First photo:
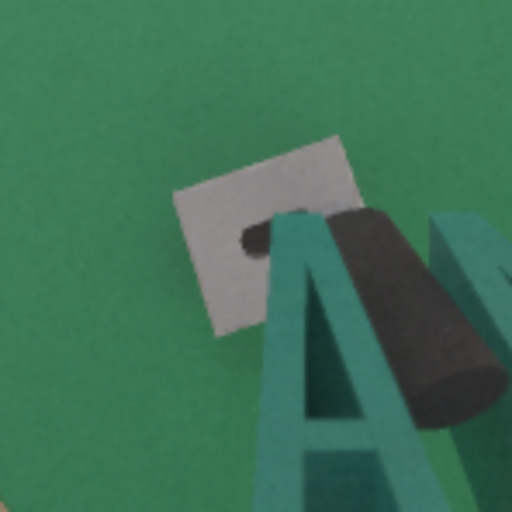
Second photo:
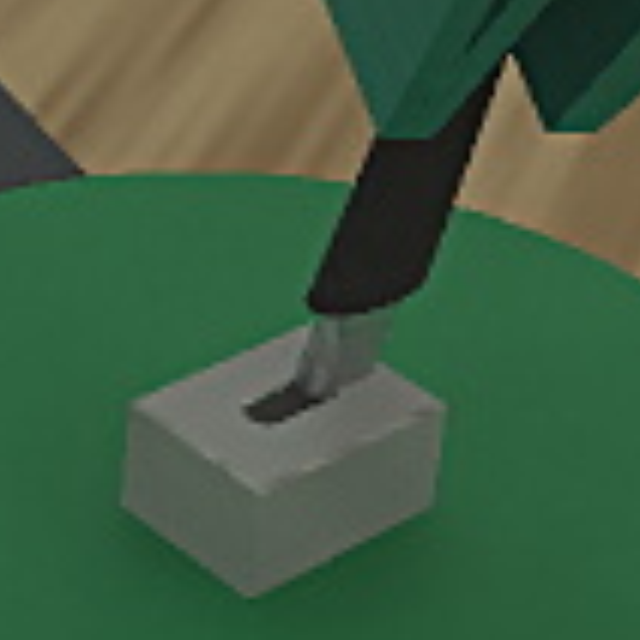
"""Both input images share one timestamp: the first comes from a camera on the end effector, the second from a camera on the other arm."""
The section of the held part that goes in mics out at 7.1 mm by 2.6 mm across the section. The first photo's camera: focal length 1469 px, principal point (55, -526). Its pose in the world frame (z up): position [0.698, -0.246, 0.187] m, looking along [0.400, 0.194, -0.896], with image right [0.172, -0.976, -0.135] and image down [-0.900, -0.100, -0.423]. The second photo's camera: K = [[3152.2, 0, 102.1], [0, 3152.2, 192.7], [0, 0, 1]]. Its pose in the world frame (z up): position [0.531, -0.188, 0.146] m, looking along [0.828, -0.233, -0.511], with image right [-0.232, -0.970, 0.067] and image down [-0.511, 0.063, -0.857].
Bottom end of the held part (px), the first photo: (316, 223)
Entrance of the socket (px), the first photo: (278, 234)
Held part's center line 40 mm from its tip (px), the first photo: (418, 350)
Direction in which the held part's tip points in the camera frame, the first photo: [0.00, 0.28, 0.96]
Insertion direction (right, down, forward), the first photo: [0.14, 0.42, 0.90]
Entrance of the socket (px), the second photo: (289, 399)
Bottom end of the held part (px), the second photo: (333, 374)
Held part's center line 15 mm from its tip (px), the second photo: (402, 198)
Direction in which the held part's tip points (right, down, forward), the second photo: [-0.25, 0.78, 0.57]
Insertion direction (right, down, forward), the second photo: [-0.07, 0.86, 0.51]
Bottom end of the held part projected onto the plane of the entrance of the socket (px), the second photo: (332, 382)
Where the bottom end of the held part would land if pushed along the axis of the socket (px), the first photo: (316, 223)
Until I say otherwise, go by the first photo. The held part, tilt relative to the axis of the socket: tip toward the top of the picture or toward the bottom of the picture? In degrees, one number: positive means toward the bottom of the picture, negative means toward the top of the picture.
-9
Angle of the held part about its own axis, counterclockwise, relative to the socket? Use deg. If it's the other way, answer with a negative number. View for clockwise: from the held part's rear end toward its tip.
2
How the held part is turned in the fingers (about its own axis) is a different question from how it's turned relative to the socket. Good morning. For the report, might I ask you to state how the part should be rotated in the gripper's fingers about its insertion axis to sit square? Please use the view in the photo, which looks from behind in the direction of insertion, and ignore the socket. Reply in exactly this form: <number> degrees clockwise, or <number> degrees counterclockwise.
20 degrees clockwise
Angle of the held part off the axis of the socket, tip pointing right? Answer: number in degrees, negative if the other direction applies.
-8
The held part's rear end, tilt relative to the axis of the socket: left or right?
Right
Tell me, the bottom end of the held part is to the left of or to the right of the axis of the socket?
Right
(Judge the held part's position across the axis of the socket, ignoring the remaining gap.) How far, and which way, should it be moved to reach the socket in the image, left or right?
4 mm left
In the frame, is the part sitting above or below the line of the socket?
Above
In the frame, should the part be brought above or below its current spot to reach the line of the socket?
Below
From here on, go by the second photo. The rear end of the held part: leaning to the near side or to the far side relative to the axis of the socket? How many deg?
Near side, 4°
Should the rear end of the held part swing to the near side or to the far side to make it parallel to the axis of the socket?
Far side
